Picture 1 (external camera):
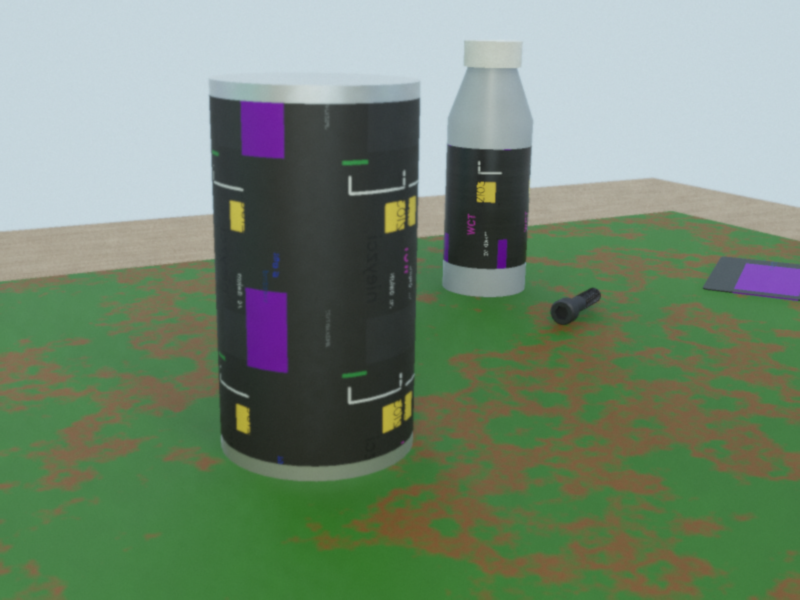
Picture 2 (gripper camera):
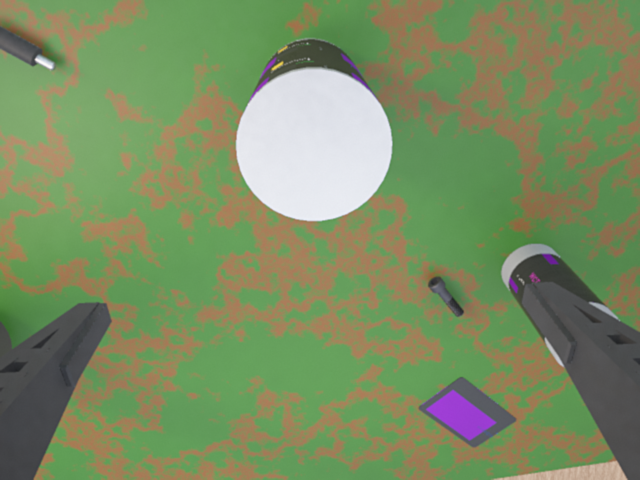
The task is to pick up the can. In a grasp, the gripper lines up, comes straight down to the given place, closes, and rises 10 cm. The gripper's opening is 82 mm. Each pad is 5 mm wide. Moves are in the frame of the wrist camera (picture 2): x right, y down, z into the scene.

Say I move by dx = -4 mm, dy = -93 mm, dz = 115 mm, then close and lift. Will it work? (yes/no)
no

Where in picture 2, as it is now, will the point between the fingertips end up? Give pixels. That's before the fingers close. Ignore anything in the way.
[308, 57]

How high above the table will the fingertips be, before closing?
96 mm
